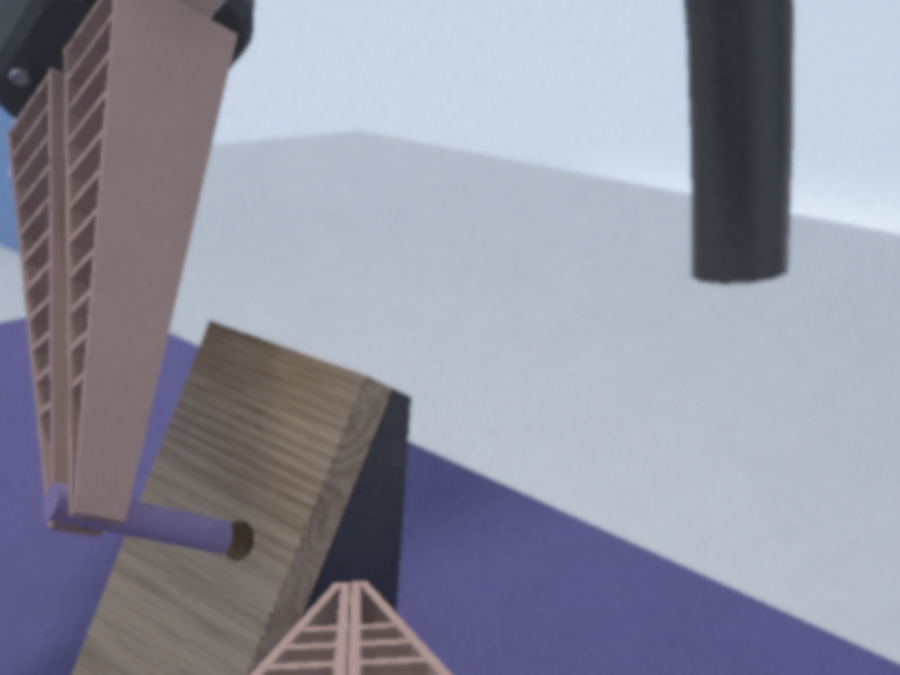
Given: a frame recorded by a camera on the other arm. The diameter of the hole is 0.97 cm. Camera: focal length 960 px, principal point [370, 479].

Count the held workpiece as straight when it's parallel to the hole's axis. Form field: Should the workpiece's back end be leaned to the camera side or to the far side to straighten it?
The back end should be leaned 19° to the camera side.

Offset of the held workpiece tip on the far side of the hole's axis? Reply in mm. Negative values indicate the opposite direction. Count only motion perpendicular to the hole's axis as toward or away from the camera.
-0.3

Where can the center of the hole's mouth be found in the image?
[238, 540]

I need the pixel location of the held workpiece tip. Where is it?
[223, 537]

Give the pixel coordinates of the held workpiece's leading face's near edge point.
[231, 538]

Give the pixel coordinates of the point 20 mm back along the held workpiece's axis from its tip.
[144, 520]

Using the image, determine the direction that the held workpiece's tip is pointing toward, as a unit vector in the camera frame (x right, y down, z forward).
[0.77, 0.22, 0.60]

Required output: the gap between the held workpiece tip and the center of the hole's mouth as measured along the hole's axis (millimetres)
5.8

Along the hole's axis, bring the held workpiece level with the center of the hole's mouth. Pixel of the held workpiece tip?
[239, 540]

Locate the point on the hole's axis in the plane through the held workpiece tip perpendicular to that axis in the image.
[222, 537]
